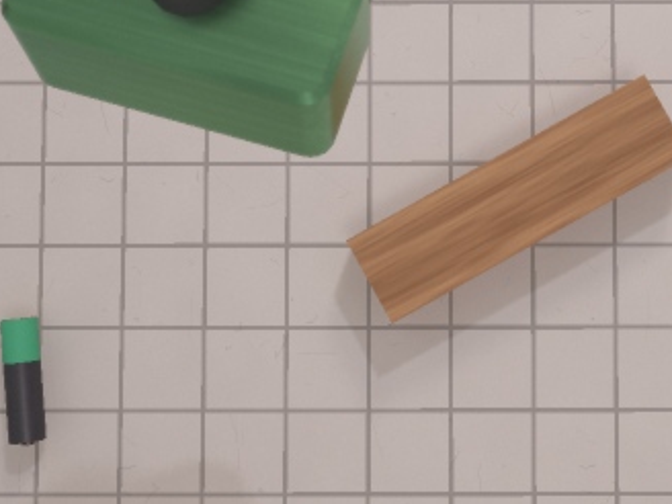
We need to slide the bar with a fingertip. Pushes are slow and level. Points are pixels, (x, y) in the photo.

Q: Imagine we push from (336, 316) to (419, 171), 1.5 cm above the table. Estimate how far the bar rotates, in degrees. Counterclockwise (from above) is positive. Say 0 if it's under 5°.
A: -26
